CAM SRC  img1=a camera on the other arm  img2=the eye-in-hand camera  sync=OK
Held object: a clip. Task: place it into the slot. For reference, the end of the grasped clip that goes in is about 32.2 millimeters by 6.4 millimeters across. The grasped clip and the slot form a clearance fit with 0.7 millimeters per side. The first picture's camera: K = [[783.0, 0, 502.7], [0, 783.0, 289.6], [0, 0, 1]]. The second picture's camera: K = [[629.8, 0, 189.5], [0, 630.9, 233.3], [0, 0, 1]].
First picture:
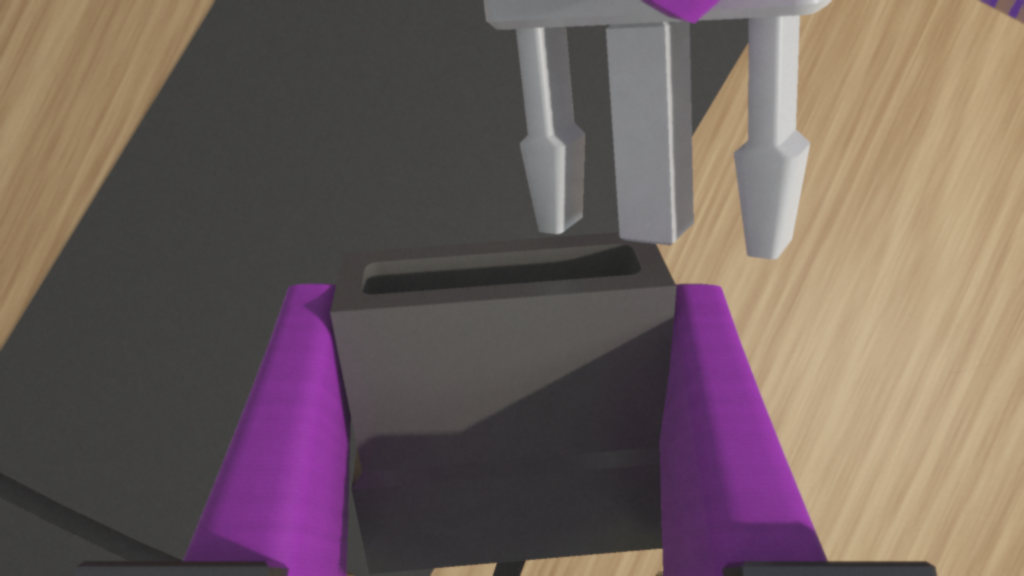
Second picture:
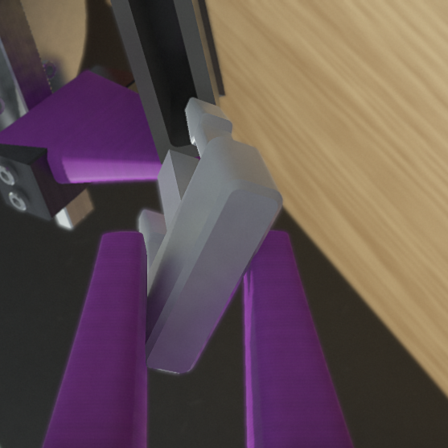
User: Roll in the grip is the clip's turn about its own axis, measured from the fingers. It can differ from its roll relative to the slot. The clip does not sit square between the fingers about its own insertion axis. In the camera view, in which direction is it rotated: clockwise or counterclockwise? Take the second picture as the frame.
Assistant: Clockwise
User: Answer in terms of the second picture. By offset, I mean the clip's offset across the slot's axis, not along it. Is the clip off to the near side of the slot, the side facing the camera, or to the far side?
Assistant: far
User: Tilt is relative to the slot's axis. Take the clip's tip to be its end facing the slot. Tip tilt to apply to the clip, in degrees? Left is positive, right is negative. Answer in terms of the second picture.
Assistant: -5.9°
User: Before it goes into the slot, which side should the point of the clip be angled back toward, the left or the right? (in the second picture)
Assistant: It should be angled back toward the right.
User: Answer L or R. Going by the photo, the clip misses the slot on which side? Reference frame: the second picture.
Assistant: R
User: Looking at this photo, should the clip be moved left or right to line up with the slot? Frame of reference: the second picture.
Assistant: It should be moved left.
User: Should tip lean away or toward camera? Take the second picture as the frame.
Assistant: toward
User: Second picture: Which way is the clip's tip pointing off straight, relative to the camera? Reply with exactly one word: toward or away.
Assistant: away
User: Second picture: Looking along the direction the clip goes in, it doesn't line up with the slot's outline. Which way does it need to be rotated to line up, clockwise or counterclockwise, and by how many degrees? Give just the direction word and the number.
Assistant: counterclockwise 36.5
